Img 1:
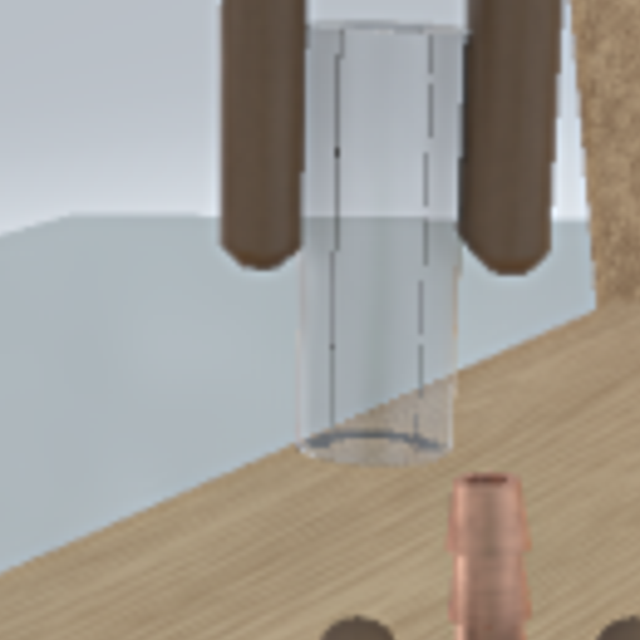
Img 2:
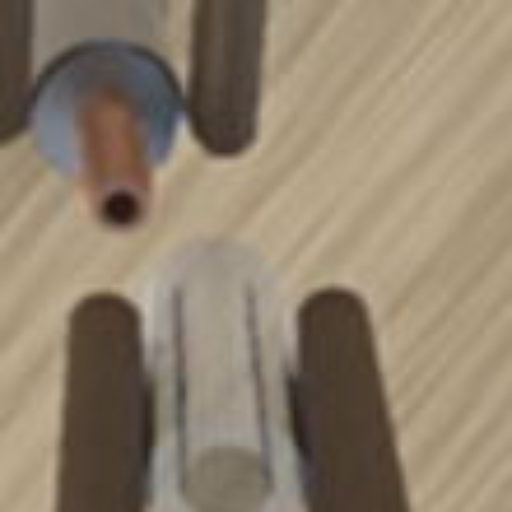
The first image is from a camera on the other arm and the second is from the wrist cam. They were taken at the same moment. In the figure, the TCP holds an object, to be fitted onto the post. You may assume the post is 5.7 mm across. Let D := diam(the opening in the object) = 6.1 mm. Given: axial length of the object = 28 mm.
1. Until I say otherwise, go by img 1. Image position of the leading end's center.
(373, 448)
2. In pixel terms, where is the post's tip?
(486, 480)
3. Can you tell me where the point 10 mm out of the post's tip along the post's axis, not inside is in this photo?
(483, 329)
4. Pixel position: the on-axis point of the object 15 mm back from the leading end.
(380, 228)
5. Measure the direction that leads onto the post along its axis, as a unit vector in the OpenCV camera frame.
[0.03, 0.95, 0.33]
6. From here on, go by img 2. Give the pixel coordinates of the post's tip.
(121, 208)
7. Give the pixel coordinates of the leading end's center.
(213, 299)
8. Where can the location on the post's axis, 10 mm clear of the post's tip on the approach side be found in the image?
(129, 264)
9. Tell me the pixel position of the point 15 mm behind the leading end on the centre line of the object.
(219, 391)
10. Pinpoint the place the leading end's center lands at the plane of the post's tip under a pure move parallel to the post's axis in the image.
(213, 296)
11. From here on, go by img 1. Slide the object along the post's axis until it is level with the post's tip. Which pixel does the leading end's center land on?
(373, 455)
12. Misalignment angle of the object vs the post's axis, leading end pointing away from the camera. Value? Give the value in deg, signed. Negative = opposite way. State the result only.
0
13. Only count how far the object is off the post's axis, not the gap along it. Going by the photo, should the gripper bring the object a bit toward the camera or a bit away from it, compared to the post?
A bit toward the camera, 7.3 mm.
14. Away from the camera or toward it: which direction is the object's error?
Away from the camera.
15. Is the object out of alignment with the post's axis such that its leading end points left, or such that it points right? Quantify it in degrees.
4 deg left
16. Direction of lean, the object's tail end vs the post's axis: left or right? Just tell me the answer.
right
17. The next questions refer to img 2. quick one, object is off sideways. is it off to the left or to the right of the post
to the right
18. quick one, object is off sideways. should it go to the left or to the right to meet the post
to the left
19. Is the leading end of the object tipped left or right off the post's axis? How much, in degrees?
4 deg right
